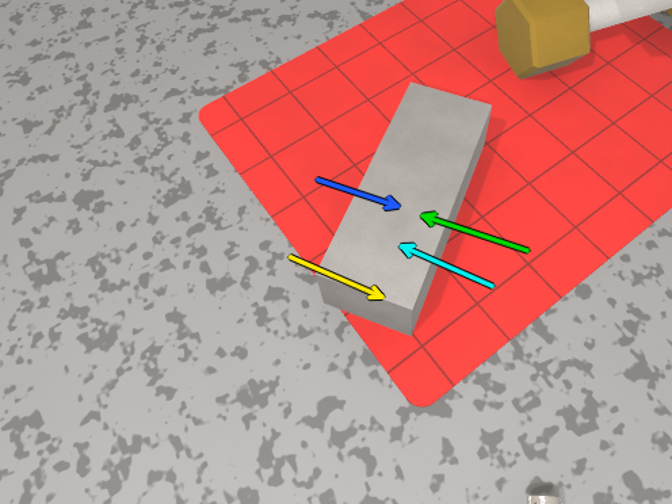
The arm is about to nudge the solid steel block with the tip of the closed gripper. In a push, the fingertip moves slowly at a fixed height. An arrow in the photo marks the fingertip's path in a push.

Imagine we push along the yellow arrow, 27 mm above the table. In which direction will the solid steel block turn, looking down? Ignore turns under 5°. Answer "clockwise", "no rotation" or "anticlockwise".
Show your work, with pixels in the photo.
The push goes from [290, 257] to [381, 296].
In the photo, it goes mostly right.
The center of mass is at [411, 200]. Projected to the push's height, it's at [411, 195].
The push's line passes below the center of mass.
Pushing right, below the center of mass, turns it counterclockwise.
Answer: anticlockwise
